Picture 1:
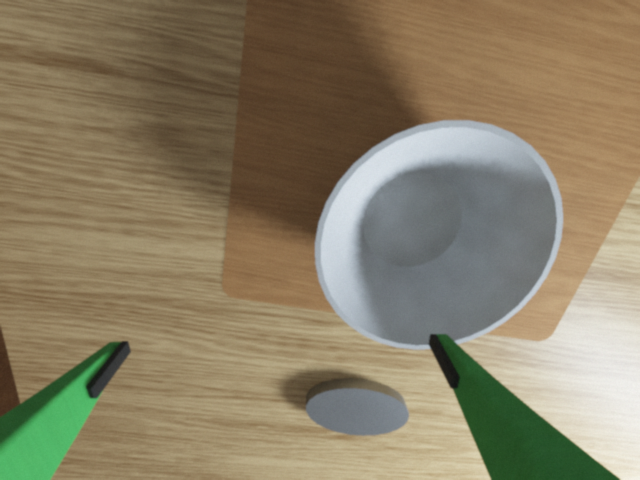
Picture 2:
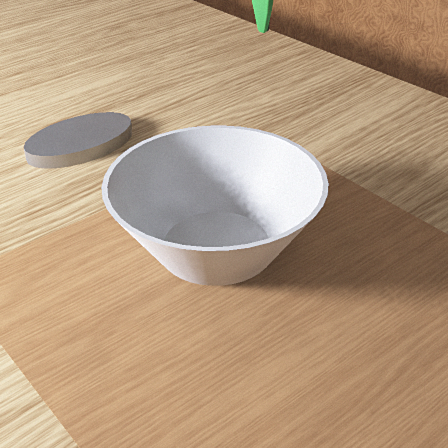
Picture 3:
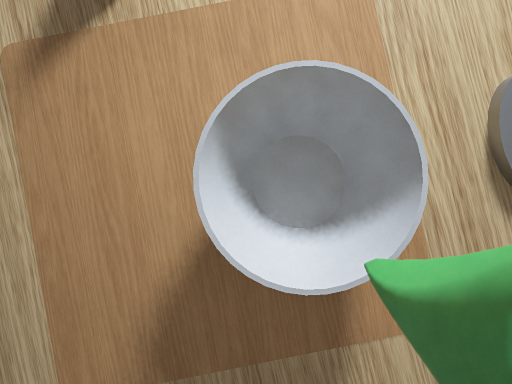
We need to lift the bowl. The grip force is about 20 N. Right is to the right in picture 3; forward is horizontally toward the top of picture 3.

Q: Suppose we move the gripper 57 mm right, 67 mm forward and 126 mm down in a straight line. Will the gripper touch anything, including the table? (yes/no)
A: yes
